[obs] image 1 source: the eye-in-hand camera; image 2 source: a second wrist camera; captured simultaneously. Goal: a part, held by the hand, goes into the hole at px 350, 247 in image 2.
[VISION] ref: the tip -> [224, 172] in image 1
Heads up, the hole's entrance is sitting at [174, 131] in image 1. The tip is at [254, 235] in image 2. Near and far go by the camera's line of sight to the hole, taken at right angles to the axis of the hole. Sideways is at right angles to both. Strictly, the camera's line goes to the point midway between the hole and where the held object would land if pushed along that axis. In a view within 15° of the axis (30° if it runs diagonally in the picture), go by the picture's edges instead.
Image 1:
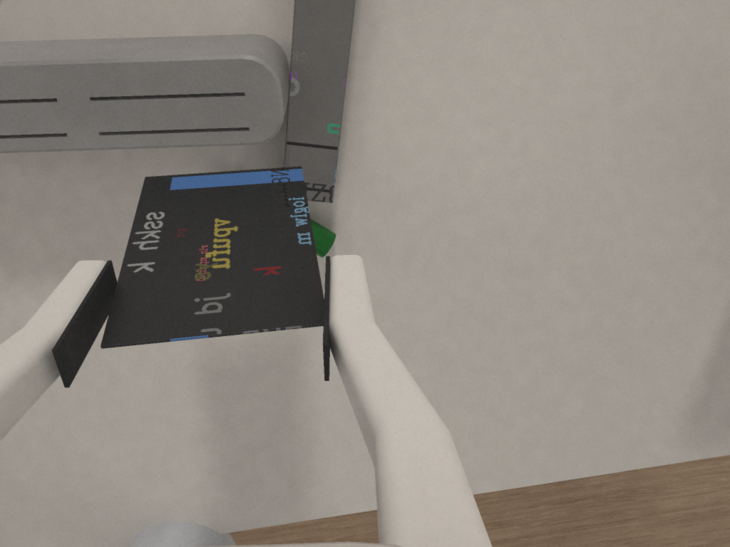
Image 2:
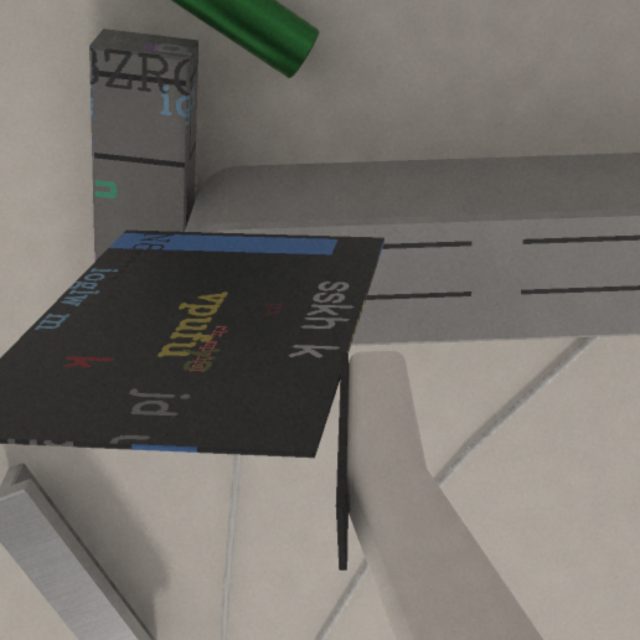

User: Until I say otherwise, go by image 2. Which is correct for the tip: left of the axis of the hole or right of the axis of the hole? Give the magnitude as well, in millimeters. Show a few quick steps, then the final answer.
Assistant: Tip at [254, 235], hole at [350, 247]
Gap along the axis ≈ 15.0 mm
Pushed straight in, it lands at [260, 207]
Its miss has a component of 94.3 px left
Scale that way ≈ 4.56 px/mm
Offset = 94.3 / 4.56 = 20.7 mm
Final answer: left, 20.7 mm
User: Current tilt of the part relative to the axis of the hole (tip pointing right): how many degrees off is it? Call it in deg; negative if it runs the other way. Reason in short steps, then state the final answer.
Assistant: Tip at [254, 235]
50 mm back along its center line: [188, 336]
If it were straight, that would be at [228, 359]
The difference has a component of 41.3 px left
At about 6.13 px/mm, that's 41.3 / 6.13 = 6.7 mm
Its tail end leans asin(6.7 / 50) = 8° that way, so its tip points right
Final answer: 8
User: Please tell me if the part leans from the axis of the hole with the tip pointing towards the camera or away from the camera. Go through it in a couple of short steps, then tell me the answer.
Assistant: Tip at [254, 235]
50 mm back along its center line: [188, 336]
If it were straight, that would be at [228, 359]
The difference has a component of 16.4 px towards the camera
At about 5.2 px/mm, that's 16.4 / 5.2 = 3.2 mm
Its tail end leans asin(3.2 / 50) = 4° that way, so its tip points away from the camera
Final answer: away
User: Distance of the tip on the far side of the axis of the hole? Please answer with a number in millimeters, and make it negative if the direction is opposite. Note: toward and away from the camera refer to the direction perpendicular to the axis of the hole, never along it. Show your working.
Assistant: Image 2: tip at [254, 235], hole at [350, 247]
Image 1: tip at [224, 172], hole at [174, 131]
Let g be the gap along the axis, d the offset away from image 2's camera, and s the offset to the right in image 2
s ≈ -20.7 mm
In image 2 it looks -1.9 mm out along the axis: 0.42 g + 0.9 d + 0.09 s = -1.9
In image 1 it looks 1.8 mm out along the axis: 0.4 g - 0.79 d + 0.47 s = 1.8
Solving: g = 15.0 mm, d = -7.0 mm
Final answer: -7.0
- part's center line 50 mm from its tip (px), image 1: [221, 252]
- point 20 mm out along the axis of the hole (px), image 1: [160, 151]
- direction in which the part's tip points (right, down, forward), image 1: [-0.16, -0.59, 0.79]
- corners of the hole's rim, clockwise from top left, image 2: [233, 249], [467, 241], [467, 246], [233, 254]
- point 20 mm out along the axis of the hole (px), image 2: [349, 288]
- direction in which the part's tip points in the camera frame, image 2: [0.09, -0.45, 0.89]
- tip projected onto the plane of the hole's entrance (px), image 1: [231, 156]
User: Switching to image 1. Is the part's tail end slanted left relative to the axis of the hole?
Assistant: no
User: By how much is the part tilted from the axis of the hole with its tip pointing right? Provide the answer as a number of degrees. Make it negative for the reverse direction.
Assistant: -9
